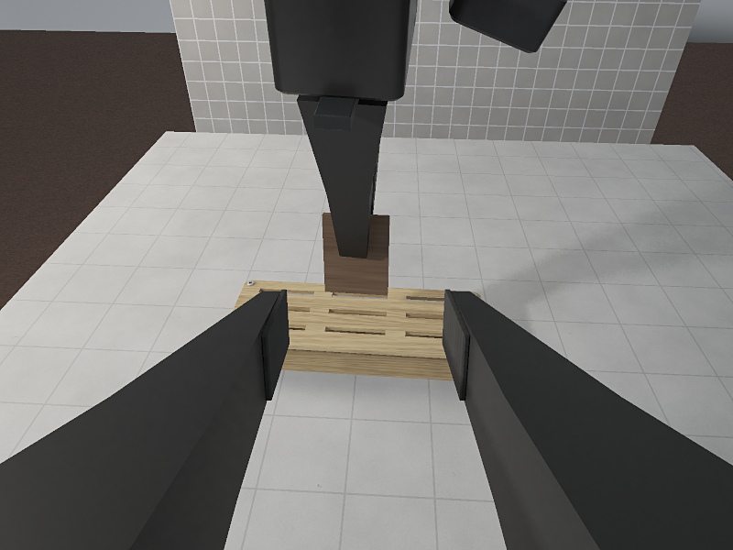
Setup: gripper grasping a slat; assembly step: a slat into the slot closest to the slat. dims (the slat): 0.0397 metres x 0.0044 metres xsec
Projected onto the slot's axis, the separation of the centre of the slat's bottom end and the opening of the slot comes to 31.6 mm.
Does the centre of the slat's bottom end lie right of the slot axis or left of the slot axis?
right
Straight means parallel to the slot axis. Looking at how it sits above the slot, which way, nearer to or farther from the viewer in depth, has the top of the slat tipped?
Away from the viewer
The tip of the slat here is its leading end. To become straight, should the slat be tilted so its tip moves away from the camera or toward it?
It should be tilted so its tip moves away from the camera.
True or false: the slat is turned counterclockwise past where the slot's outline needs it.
False
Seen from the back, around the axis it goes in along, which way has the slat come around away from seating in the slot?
Clockwise
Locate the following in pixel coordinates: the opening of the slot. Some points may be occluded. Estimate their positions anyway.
(355, 330)
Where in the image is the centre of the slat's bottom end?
(356, 292)
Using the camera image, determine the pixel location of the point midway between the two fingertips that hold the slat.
(355, 245)
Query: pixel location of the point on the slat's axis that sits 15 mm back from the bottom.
(356, 270)
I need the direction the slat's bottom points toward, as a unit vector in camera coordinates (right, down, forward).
[0.00, 0.89, 0.45]
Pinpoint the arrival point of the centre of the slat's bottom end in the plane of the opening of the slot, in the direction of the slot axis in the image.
(356, 328)
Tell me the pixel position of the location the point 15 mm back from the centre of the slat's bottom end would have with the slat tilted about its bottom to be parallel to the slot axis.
(356, 273)
